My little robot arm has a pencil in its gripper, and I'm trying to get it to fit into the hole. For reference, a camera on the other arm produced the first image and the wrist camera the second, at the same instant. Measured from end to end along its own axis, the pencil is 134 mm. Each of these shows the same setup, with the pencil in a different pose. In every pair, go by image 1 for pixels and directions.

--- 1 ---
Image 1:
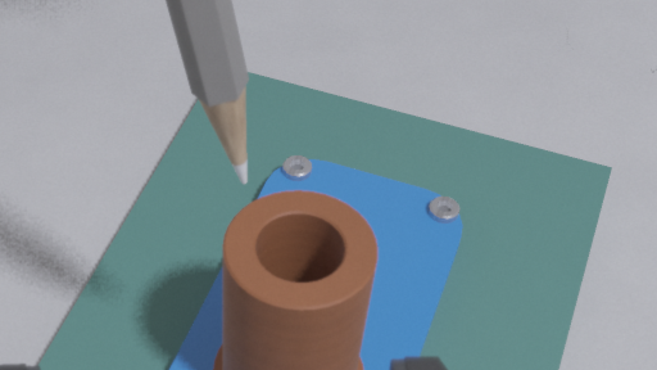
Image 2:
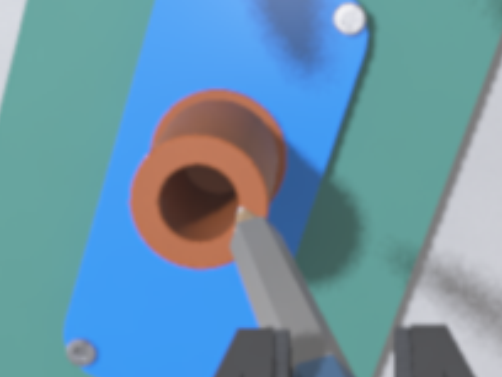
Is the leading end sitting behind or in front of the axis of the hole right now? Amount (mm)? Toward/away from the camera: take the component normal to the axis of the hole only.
4.3 mm in front

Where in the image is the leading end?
[244, 182]

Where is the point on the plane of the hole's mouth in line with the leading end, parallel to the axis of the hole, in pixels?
[242, 263]

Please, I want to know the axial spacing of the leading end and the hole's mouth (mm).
19.6

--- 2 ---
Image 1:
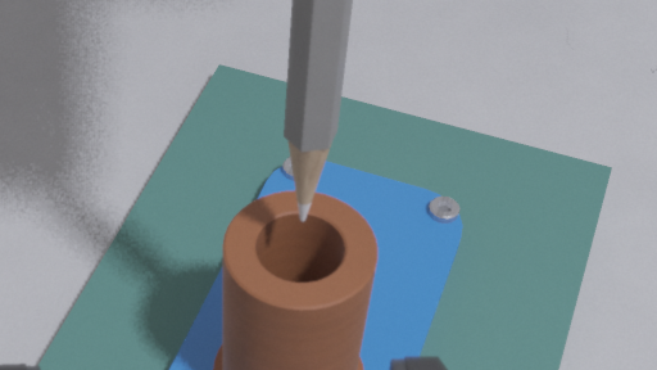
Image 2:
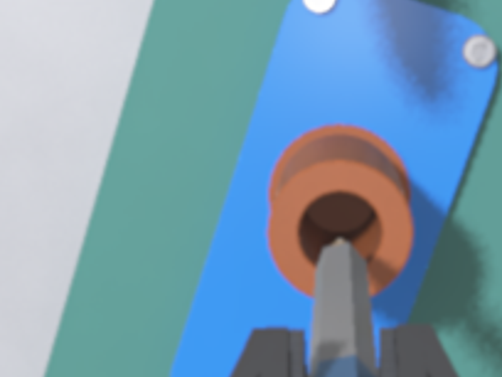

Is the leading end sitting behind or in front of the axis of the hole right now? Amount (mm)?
0.0 mm

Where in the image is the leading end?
[302, 219]

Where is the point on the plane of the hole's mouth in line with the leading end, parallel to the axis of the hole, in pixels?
[300, 246]

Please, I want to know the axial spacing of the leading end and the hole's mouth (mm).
6.8

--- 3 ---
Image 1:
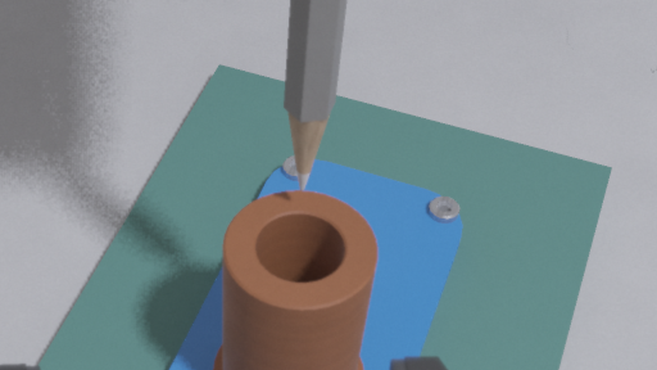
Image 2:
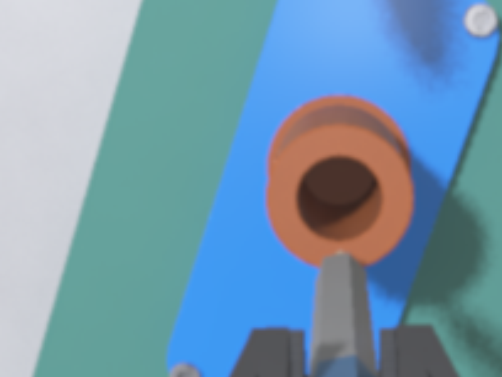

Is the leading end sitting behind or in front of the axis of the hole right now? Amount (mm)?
8.5 mm behind

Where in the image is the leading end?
[302, 188]

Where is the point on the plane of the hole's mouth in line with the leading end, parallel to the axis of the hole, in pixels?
[300, 208]

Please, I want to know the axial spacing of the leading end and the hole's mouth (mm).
4.9
